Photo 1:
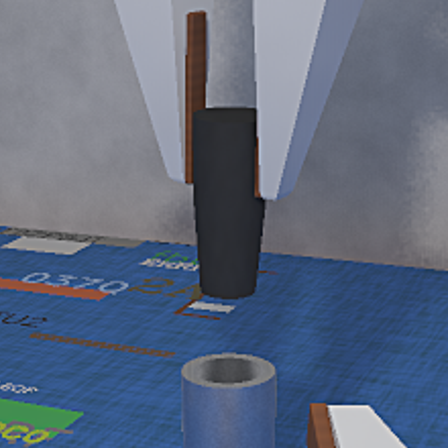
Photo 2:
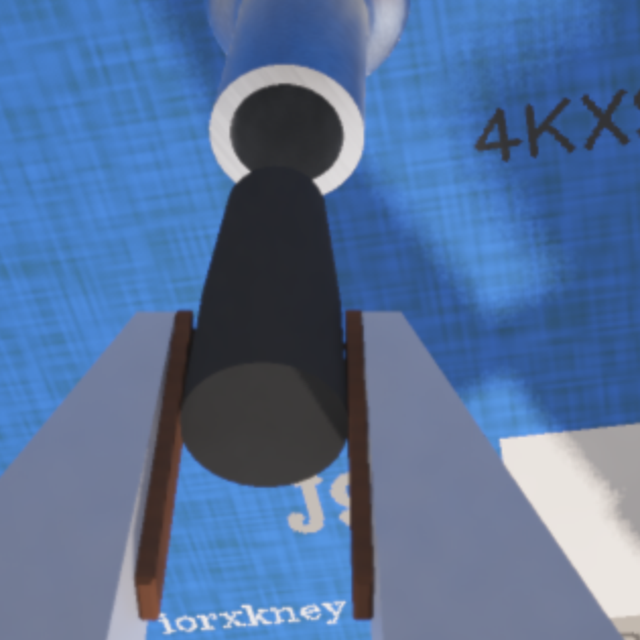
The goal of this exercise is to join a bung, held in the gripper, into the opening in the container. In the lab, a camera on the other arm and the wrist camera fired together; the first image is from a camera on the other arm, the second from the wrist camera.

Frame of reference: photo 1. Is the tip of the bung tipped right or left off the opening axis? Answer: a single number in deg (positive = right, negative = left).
-2
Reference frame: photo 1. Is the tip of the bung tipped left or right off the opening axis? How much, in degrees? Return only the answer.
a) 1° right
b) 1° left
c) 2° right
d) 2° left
d
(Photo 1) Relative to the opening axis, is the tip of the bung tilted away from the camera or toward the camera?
Away
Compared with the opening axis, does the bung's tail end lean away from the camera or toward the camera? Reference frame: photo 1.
Toward
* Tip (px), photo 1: (227, 289)
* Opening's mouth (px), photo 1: (228, 370)
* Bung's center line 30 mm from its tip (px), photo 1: (230, 158)
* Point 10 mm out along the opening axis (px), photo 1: (227, 329)
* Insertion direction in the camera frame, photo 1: [0.04, 0.94, 0.33]
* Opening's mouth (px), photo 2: (286, 135)
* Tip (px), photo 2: (276, 208)
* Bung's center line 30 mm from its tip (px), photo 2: (267, 363)
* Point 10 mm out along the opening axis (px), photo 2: (281, 171)
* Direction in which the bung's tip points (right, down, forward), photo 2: [0.00, -0.56, 0.83]
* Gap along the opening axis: 1.9 cm
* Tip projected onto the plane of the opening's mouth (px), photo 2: (287, 134)
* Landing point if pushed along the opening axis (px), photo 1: (228, 370)
